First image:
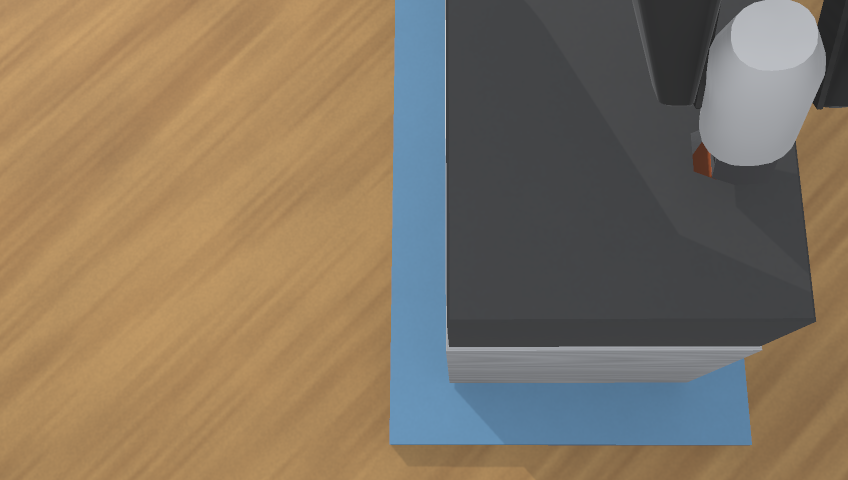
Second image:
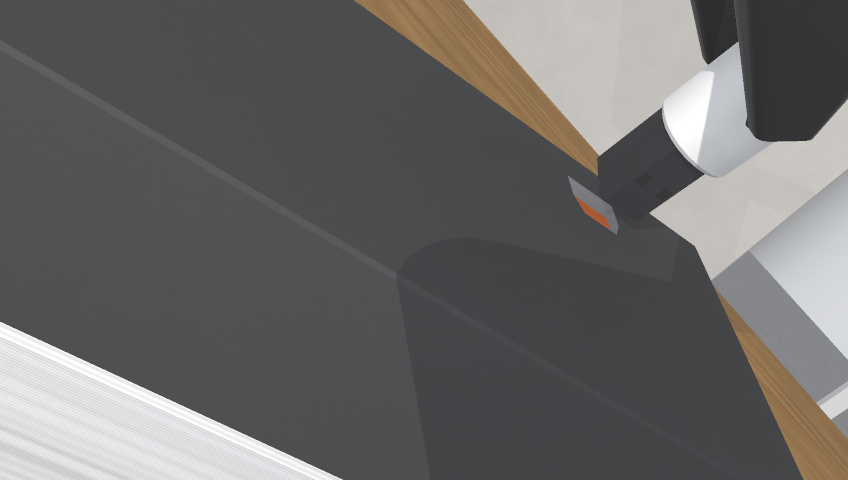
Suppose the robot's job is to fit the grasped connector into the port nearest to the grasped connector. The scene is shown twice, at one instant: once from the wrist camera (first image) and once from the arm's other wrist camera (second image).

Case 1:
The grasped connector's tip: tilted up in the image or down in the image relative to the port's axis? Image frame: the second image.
Up
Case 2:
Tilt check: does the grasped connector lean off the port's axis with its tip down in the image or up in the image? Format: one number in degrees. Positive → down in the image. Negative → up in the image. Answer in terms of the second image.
-6.1
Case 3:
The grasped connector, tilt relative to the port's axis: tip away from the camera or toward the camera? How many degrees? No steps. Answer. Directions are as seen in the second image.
Away, 9.5°
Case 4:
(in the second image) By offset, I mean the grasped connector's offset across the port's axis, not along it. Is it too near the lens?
No
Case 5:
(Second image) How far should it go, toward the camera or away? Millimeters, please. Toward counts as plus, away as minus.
+2.4 mm
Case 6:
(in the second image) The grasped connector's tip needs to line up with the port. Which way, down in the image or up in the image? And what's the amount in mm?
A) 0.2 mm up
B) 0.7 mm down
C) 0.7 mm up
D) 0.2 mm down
C
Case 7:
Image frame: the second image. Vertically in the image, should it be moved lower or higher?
Higher
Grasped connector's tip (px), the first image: (738, 157)
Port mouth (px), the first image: (719, 152)
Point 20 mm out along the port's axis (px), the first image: (765, 92)
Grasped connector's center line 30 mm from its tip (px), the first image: (766, 61)
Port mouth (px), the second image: (595, 206)
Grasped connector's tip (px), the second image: (618, 192)
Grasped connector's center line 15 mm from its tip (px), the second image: (711, 124)
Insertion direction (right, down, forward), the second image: [-0.62, 0.64, 0.45]
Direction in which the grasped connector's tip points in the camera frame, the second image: [-0.61, 0.51, 0.60]
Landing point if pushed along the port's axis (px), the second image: (603, 206)
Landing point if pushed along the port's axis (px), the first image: (732, 164)
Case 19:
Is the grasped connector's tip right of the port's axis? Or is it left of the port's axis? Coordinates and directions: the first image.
Right
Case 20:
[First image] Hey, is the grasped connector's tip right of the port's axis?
Yes
